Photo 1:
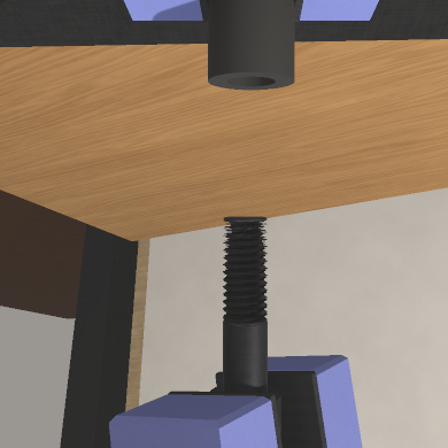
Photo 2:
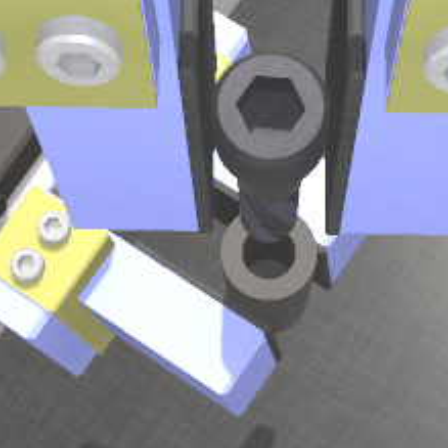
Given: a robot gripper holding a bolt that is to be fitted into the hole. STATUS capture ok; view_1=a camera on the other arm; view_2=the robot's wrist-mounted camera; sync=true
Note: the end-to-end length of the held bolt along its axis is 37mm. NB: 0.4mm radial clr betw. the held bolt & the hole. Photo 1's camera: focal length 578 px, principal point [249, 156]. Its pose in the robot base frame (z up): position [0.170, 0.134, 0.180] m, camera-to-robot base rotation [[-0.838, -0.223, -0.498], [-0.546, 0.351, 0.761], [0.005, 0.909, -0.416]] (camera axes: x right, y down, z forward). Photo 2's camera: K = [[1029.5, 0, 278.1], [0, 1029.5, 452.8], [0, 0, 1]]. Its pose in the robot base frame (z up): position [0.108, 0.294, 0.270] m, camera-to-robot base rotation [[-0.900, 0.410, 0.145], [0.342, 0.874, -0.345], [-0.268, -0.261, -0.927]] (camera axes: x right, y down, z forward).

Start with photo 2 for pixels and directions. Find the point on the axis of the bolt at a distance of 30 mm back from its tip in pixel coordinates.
[270, 134]
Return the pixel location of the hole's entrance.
[268, 252]
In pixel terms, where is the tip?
[268, 215]
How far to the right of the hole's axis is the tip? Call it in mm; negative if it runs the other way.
-0.2
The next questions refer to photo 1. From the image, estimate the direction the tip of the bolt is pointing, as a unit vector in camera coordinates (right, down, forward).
[0.00, -1.00, 0.07]
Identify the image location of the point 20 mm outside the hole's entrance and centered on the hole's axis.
[251, 193]
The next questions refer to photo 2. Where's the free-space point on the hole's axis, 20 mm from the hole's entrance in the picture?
[269, 215]
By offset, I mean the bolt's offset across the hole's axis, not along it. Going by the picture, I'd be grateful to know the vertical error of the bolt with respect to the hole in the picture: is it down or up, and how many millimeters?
Down, 1.2 mm
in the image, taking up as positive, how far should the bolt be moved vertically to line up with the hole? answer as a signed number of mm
+1.2 mm
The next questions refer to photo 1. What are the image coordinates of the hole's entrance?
[251, 81]
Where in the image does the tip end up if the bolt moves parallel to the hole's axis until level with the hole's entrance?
[245, 82]
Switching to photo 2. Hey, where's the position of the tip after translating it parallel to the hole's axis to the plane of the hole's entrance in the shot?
[267, 259]
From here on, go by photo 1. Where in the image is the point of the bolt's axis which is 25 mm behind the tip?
[245, 361]
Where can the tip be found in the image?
[245, 217]
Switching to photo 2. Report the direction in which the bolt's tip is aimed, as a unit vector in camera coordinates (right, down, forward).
[-0.02, 0.06, 1.00]
